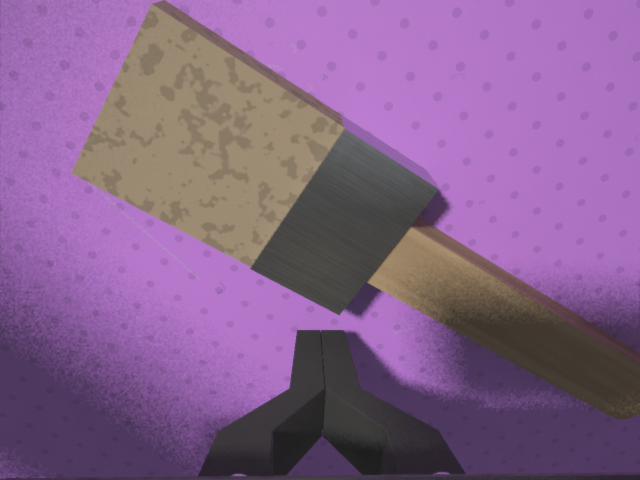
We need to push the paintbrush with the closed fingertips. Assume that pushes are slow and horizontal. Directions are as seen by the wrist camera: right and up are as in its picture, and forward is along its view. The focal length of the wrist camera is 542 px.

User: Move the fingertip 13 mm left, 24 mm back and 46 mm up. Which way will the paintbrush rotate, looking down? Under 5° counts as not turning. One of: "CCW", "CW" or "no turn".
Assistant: CW
